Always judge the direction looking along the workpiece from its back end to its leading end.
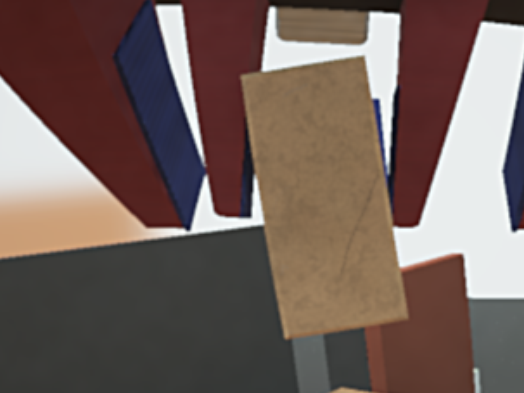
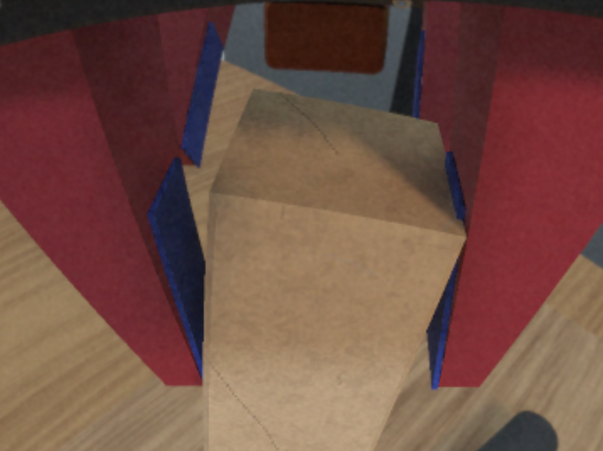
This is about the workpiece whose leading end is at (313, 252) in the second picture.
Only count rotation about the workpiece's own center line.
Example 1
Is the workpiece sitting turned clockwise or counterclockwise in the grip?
Clockwise
